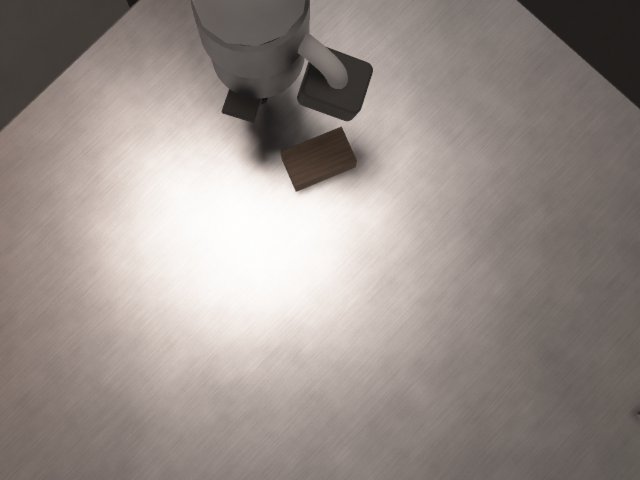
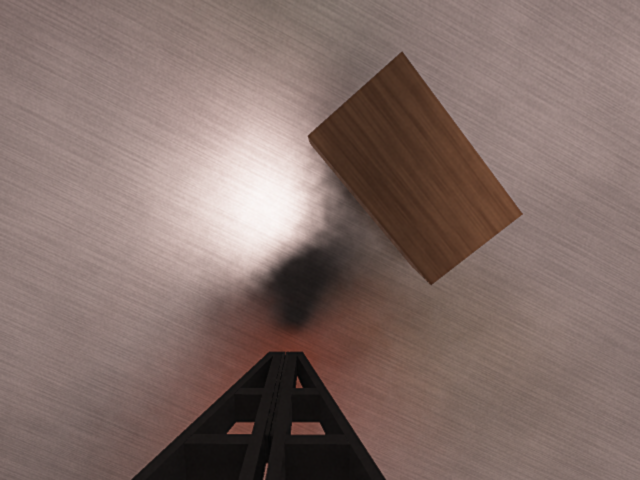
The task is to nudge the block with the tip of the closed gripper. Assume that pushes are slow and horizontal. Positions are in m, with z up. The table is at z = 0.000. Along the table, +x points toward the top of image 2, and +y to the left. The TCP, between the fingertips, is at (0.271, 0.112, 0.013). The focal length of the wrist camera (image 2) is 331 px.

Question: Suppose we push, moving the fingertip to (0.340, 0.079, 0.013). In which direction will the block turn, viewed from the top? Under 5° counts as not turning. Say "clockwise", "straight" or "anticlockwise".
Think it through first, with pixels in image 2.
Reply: The push goes from (286, 361) to (407, 118).
In image 2, it goes mostly up.
The center of mass is at (407, 175).
The push's line passes left of the center of mass.
Pushing up, left of the center of mass, turns it clockwise.
Answer: clockwise
